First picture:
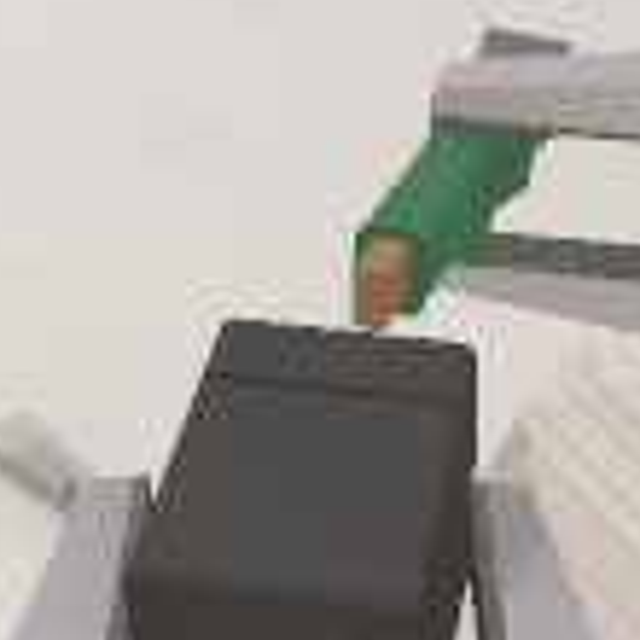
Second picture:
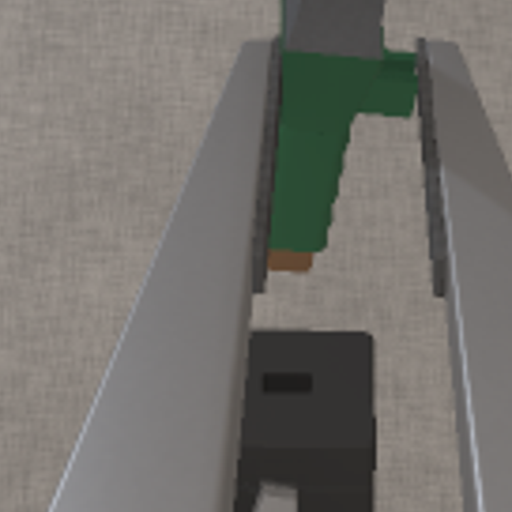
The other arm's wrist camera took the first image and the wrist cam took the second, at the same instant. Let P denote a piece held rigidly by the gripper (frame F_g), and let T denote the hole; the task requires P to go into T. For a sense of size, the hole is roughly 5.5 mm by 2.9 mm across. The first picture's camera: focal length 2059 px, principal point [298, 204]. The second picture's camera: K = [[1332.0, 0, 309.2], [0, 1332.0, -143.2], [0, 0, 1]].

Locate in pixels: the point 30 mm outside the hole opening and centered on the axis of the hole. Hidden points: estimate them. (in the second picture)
[282, 164]
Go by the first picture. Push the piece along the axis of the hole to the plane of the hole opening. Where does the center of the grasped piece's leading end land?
[327, 439]
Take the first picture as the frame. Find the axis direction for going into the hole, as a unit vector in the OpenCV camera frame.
[-0.21, 0.56, -0.80]
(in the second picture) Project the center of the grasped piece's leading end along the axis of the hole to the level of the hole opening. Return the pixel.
[288, 371]
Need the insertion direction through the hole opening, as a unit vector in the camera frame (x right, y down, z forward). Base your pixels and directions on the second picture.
[0.01, 0.91, 0.41]
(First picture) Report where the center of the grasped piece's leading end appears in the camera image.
[369, 300]
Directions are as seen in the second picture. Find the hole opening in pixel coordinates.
[287, 383]
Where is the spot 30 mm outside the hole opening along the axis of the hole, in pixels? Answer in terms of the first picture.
[421, 194]
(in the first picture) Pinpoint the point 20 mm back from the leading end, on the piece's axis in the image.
[445, 191]
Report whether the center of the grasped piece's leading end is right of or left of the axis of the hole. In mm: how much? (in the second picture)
0 mm
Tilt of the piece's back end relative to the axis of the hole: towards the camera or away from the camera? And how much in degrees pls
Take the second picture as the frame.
9° towards
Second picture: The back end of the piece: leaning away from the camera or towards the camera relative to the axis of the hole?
towards
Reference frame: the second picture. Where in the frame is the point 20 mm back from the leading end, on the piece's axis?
[312, 127]
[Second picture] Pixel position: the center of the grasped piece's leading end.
[286, 262]
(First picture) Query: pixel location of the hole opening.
[350, 441]
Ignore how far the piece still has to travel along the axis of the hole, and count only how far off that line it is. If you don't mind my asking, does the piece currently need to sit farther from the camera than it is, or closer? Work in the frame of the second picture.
closer
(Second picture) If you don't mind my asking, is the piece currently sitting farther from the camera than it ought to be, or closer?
farther
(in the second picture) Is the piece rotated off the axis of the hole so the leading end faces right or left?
left
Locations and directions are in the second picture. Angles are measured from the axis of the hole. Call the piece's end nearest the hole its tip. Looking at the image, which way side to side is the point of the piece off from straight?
Left
